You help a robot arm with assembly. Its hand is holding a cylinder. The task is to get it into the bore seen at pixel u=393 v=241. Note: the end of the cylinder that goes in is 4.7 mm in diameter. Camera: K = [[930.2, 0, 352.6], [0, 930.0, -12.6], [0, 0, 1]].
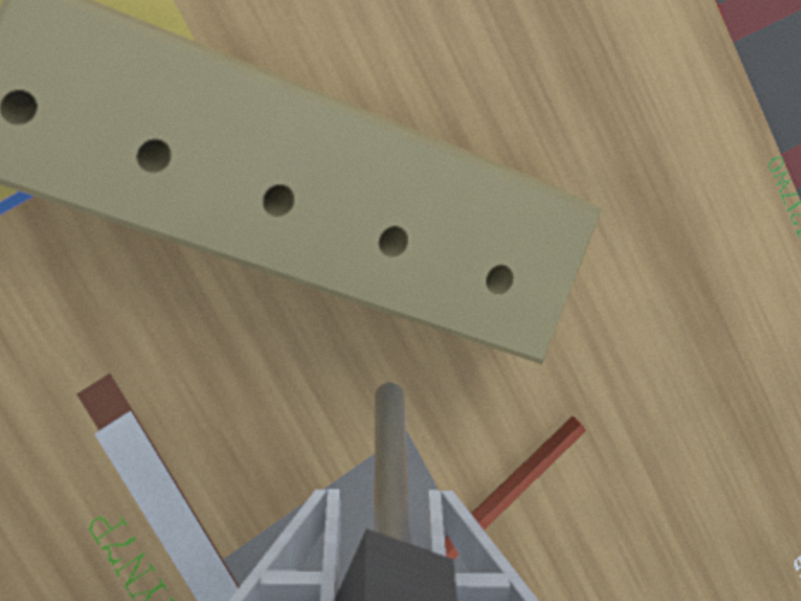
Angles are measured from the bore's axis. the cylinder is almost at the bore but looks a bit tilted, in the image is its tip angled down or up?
its tip is angled up.
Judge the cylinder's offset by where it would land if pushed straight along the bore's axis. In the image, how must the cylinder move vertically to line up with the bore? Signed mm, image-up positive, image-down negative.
+24 mm
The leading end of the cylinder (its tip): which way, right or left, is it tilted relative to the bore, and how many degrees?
Right, 18°
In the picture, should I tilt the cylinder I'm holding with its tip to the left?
Yes
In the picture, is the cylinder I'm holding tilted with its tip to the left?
No
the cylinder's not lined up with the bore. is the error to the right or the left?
to the left
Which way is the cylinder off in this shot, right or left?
It's off to the left.
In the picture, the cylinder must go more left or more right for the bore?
More right
